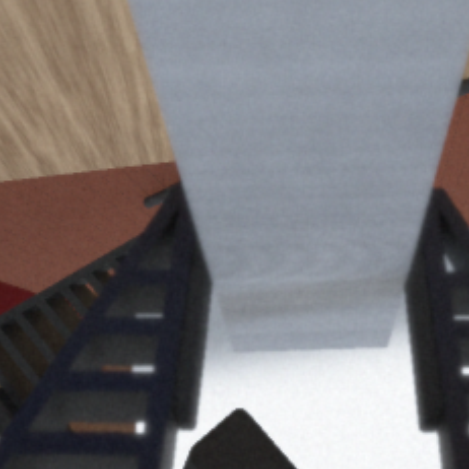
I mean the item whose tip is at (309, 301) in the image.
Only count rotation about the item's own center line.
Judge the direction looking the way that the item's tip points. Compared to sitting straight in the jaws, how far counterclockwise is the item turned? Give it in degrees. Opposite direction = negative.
2
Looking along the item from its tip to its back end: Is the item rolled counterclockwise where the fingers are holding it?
no
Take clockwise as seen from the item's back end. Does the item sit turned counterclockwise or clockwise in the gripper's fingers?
counterclockwise
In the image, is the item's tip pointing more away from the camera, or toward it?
away
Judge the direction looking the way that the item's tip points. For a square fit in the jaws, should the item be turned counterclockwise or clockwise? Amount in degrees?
clockwise, 2°
